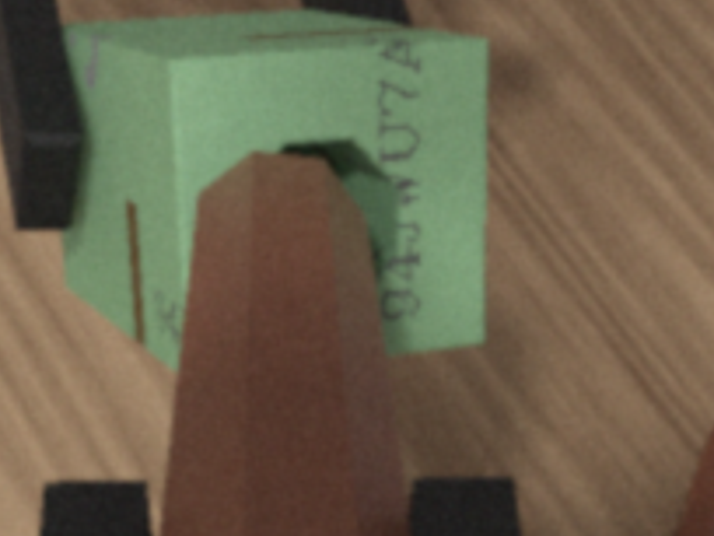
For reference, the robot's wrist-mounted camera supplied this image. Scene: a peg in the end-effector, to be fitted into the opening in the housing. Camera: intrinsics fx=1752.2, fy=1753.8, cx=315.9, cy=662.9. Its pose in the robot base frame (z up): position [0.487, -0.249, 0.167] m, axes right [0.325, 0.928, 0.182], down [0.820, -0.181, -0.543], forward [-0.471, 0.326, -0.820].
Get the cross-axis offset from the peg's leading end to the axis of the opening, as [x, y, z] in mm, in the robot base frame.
[0.3, 6.1, -0.4]

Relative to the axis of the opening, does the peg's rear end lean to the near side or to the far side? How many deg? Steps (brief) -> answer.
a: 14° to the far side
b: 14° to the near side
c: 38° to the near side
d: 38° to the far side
Leading end at (277, 238)
50 mm back along its center line: (280, 495)
If it were straight, that would be at (555, 371)
The difference has a component of 170.3 px to the near side
At about 13.81 px/mm, that's 170.3 / 13.81 = 12.3 mm
Its rear end leans asin(12.3 / 50) = 14° that way, so its leading end points to the far side
So: b

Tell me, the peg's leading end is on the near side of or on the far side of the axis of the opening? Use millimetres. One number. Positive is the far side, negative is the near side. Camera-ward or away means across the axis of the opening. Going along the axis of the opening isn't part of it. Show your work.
Leading end at (277, 238), opening at (321, 228)
Gap along the axis ≈ 4.8 mm
Pushed straight in, it lands at (258, 229)
Its miss has a component of 57.9 px to the near side
Scale that way ≈ 10.26 px/mm
Offset = 57.9 / 10.26 = 5.6 mm
So: -5.6

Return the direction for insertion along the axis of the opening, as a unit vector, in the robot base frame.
[-0.83, 0.00, -0.56]

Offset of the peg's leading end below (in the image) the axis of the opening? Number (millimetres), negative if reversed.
2.4

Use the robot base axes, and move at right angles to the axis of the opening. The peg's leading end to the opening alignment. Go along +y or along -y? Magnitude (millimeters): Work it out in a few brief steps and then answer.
Move toward the bottom of the picture ≈ -2.4 mm, along [0.49, -0.47, -0.73]
Move to the far side ≈ 5.6 mm, along [0.26, 0.88, -0.39]
y: -2.4 × -0.47 + 5.6 × 0.88 = 6.1 mm
So: 6.1 mm +y

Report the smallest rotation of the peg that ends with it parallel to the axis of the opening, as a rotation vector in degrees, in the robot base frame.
[-12, -8, 17]

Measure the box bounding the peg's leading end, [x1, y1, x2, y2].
[191, 151, 363, 320]

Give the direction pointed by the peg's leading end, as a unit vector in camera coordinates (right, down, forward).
[-0.02, -0.53, 0.85]

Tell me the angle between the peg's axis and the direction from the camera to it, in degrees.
18

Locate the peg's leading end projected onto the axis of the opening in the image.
(342, 237)

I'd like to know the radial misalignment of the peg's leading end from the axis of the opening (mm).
6.1
